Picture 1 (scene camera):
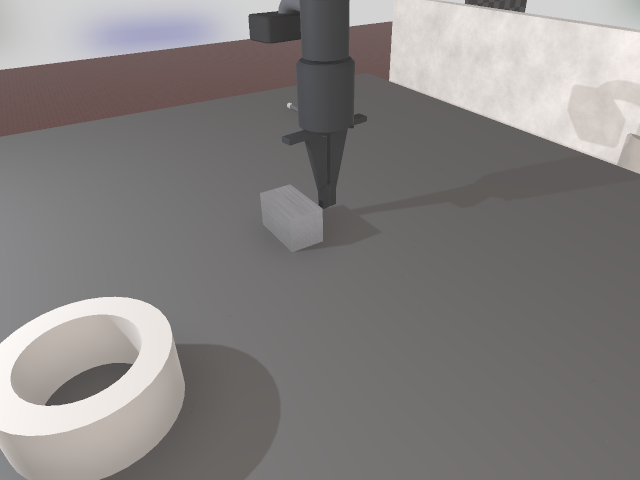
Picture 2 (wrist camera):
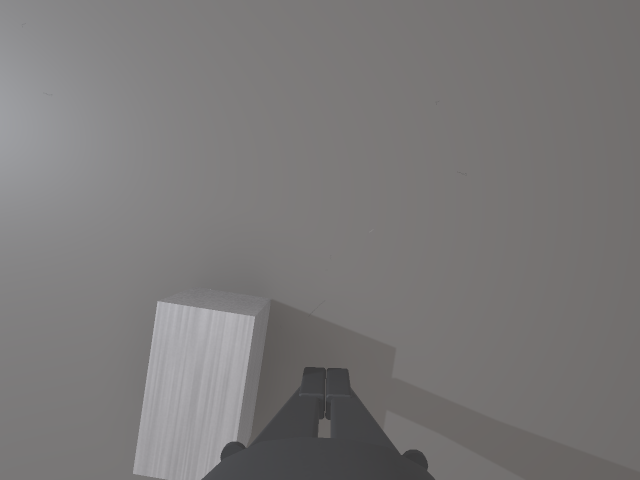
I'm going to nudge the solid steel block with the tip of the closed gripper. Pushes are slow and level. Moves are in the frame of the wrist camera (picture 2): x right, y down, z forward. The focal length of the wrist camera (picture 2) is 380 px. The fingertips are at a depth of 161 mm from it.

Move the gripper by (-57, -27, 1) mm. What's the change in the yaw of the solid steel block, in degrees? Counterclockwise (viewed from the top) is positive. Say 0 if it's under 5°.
51

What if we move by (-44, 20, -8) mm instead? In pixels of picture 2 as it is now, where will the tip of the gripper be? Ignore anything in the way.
(216, 433)

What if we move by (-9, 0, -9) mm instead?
(304, 387)

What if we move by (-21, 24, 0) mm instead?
(276, 435)
